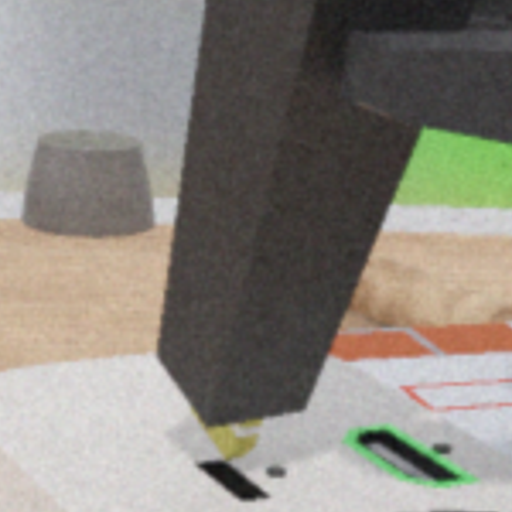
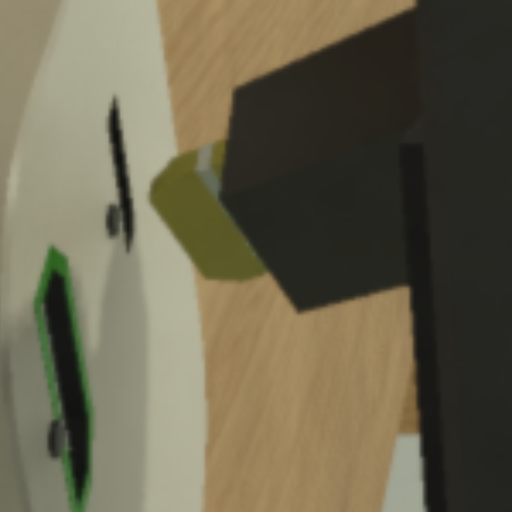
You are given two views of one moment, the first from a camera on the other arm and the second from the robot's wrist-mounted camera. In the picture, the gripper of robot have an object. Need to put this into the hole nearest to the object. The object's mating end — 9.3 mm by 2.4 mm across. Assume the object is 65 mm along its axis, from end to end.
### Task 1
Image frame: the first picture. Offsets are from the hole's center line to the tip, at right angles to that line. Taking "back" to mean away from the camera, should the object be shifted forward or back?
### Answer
forward
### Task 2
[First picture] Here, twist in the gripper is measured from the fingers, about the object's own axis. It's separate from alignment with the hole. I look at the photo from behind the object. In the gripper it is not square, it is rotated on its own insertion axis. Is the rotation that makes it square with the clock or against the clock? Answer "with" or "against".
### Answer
with
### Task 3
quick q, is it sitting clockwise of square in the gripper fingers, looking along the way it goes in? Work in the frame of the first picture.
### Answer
no
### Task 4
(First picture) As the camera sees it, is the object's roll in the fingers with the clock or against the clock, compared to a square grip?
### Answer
against the clock
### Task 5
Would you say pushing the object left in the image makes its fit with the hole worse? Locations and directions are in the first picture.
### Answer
Yes
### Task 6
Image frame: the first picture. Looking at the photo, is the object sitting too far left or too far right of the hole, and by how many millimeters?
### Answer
Too far left, 1.6 mm
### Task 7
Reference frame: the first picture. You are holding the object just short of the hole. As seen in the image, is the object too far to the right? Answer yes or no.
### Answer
No
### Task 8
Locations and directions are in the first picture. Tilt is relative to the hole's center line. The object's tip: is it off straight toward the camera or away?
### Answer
Away, by 19°.
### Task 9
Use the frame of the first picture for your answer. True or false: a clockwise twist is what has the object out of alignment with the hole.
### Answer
False
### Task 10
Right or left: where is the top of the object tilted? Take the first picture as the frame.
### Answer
right
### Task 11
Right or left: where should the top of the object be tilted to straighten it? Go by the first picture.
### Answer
left
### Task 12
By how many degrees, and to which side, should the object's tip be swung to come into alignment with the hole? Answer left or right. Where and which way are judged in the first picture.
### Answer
10 degrees, right
